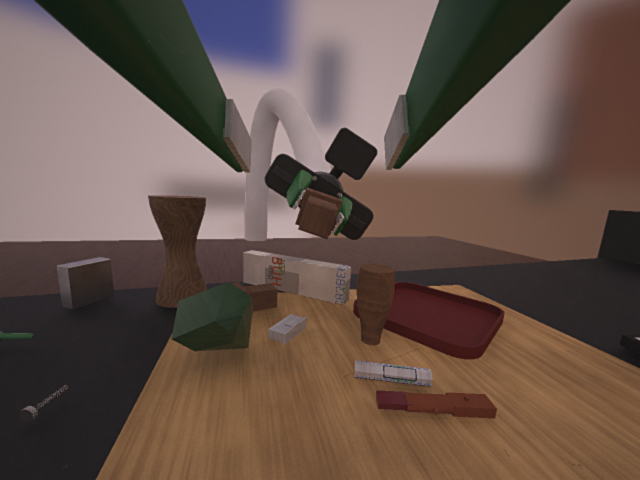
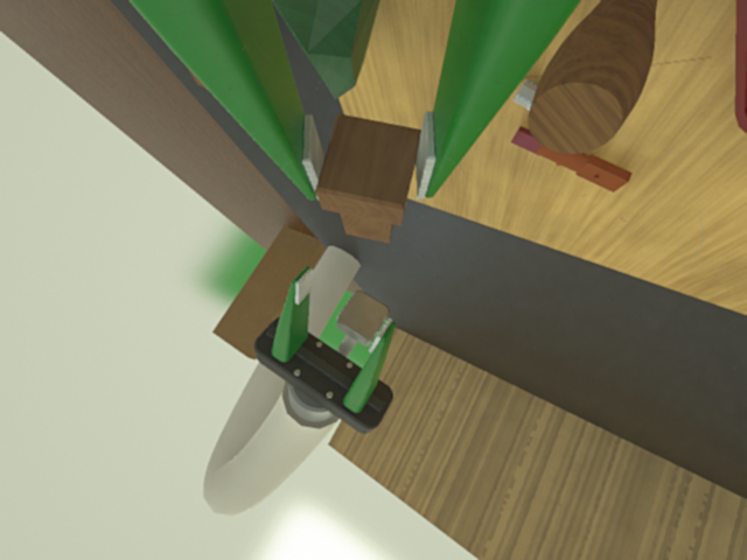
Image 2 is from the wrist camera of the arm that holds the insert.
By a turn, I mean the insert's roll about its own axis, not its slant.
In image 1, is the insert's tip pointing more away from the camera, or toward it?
Toward
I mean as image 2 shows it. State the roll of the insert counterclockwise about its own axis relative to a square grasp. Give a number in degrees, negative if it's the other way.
-14.0
